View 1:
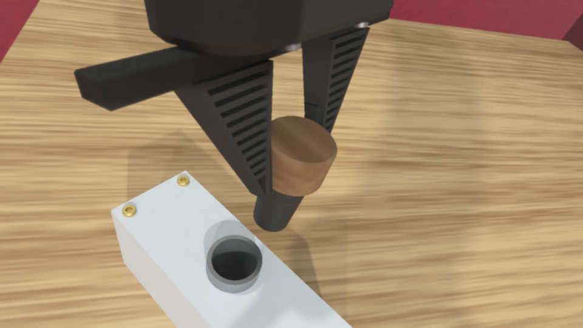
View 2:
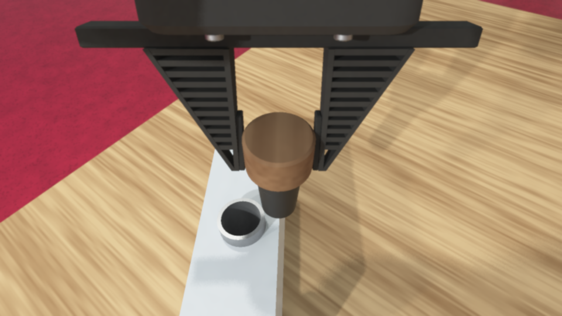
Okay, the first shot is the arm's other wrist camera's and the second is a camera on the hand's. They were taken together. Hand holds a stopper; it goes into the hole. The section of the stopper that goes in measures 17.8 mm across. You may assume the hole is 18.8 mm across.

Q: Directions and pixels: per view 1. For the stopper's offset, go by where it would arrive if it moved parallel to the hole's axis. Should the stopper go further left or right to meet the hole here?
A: left

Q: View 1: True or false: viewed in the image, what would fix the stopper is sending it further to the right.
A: False

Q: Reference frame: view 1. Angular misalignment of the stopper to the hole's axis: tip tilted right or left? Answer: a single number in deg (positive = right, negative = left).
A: -4

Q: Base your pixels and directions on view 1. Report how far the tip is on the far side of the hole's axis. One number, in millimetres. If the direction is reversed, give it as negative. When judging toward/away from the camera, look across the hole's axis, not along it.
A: 15.5

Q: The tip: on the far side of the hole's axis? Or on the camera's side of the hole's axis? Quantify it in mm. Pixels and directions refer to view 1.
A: 15.5 mm to the far side

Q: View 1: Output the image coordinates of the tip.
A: [271, 216]

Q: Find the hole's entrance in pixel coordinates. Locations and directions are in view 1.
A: [235, 258]

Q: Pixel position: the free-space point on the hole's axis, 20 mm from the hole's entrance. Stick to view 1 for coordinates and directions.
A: [240, 231]

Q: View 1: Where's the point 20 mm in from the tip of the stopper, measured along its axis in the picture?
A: [283, 185]

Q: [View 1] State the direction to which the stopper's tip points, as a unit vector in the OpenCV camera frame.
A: [-0.27, 0.68, 0.68]

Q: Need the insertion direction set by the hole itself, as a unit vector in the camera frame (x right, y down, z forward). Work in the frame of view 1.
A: [-0.20, 0.68, 0.70]

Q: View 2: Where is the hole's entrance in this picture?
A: [240, 217]

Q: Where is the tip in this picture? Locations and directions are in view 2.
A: [278, 203]

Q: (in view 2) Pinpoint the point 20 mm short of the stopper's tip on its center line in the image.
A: [278, 177]

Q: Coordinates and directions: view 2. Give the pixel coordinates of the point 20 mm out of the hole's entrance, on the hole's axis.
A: [234, 193]

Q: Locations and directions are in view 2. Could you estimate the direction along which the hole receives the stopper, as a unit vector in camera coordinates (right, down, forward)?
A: [0.06, 0.65, 0.76]

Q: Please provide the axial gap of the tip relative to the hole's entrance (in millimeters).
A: 12.2

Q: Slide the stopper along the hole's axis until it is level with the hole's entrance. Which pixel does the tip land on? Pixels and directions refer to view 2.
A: [280, 217]

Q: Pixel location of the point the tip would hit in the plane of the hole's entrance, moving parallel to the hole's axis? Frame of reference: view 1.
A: [266, 232]

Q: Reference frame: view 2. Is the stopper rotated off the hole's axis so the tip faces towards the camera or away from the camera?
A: away

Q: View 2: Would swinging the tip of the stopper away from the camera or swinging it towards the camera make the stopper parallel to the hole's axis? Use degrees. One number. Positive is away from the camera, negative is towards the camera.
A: -3
